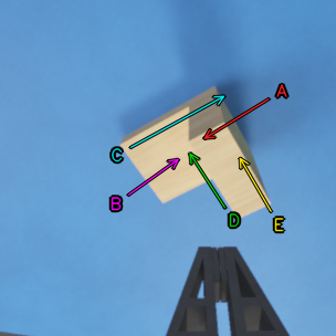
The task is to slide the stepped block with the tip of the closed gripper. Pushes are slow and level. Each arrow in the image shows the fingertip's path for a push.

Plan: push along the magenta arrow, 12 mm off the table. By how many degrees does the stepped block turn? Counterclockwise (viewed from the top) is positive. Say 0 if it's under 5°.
0

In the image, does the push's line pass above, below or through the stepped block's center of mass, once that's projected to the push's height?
Through it

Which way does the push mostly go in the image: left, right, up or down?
right
